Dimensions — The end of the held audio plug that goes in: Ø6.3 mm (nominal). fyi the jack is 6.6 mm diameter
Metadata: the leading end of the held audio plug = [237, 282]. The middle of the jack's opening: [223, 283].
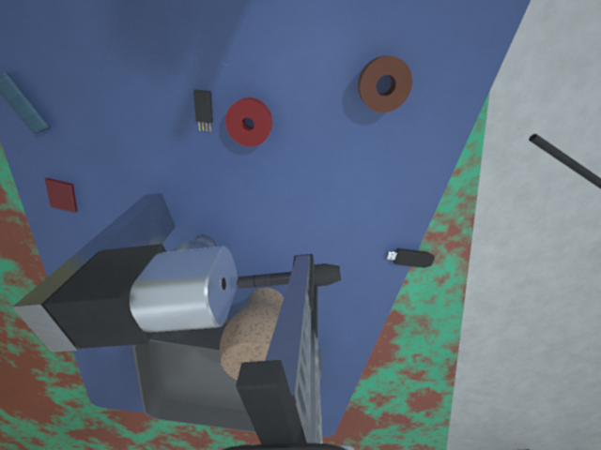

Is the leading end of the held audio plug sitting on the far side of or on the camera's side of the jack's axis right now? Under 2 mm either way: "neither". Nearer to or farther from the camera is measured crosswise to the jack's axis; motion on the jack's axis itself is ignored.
neither

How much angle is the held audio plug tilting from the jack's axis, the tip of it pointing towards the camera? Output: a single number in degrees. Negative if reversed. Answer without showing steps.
0

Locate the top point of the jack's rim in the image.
[223, 277]

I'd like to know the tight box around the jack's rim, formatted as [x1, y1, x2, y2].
[221, 277, 226, 290]

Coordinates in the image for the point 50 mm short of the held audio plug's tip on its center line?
[334, 273]

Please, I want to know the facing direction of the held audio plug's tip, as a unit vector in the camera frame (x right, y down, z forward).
[-0.99, 0.11, 0.11]

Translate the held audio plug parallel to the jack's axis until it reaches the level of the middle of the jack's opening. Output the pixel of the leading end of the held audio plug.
[223, 284]

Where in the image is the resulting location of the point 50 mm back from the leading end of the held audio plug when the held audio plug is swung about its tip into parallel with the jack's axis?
[334, 274]
